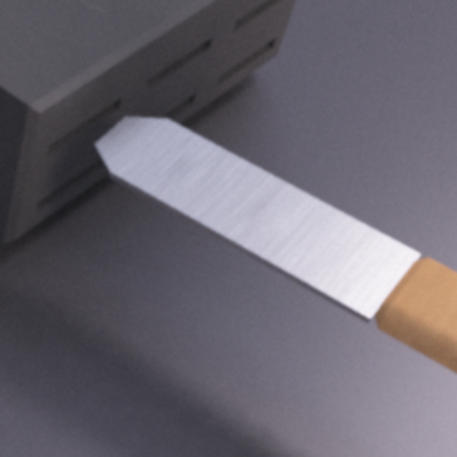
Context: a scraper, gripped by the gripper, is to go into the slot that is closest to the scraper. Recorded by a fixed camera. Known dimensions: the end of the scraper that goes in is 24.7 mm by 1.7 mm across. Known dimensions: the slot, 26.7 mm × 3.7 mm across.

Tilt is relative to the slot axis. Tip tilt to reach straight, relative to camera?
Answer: 4° away from the camera.

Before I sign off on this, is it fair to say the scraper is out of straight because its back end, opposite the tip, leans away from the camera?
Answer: Yes

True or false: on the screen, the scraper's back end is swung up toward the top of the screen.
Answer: True

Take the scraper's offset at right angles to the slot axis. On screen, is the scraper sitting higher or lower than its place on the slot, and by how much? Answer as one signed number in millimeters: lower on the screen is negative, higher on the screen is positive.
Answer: +2.3 mm

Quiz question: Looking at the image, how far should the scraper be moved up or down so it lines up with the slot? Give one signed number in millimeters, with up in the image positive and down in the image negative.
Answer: -2.3 mm

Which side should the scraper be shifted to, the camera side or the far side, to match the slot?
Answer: The far side, 2.4 mm.

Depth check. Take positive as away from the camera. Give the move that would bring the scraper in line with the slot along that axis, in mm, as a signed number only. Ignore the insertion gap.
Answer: +2.4
